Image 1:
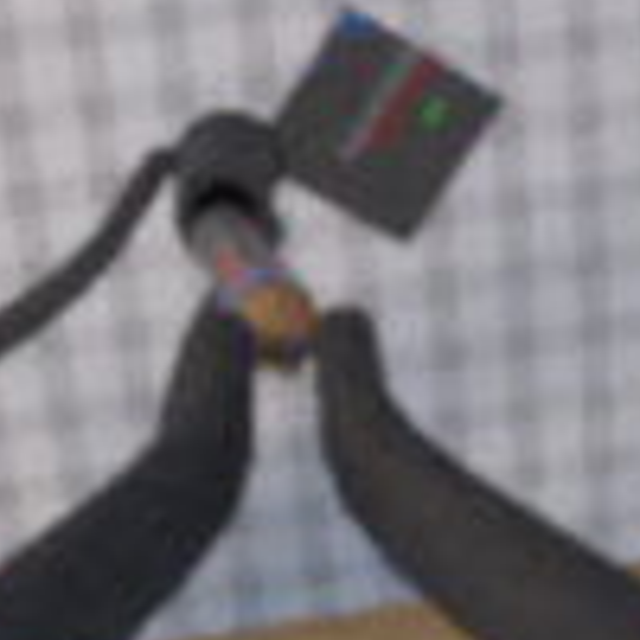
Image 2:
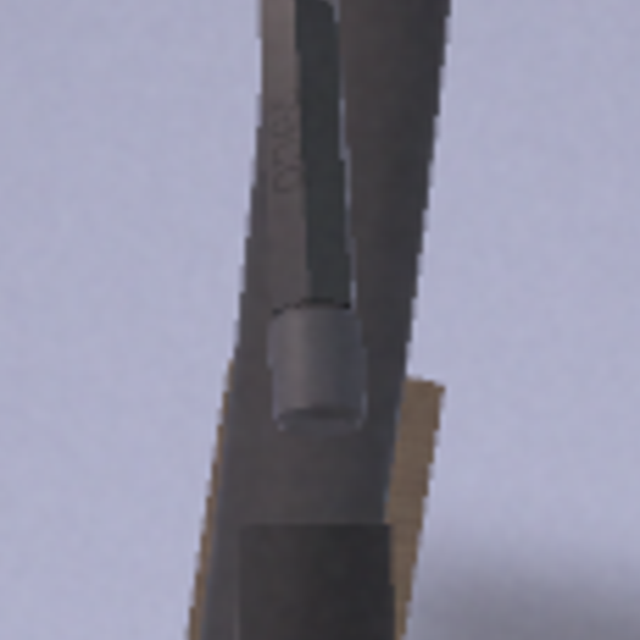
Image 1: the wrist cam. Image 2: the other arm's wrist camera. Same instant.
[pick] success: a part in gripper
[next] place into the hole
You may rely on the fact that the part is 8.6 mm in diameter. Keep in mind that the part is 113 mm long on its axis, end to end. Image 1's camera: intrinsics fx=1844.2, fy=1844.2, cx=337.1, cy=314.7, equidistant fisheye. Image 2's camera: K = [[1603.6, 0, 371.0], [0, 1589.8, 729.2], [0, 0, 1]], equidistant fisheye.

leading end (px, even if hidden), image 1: (223, 240)
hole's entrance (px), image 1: (223, 213)
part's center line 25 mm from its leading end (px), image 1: (232, 256)
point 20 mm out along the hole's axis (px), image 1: (220, 250)
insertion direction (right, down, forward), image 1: [-0.04, -0.29, 0.95]
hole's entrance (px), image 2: (312, 524)
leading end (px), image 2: (321, 428)
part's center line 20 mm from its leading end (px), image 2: (310, 229)
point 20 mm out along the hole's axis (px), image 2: (310, 313)
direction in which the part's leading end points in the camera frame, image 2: [0.06, 1.00, -0.07]
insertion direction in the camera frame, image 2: [0.01, 0.99, 0.12]
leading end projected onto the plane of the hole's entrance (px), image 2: (322, 524)
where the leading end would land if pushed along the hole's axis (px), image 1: (224, 223)
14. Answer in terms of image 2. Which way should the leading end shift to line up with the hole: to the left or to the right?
left
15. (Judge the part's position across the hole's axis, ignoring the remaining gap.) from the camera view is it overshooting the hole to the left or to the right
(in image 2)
to the right
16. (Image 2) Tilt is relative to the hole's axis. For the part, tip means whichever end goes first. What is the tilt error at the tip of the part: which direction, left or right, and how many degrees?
Right, 2.2°
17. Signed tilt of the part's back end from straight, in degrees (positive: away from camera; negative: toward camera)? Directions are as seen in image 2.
+10.8°
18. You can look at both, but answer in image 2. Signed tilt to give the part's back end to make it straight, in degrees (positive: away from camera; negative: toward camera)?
-10.8°
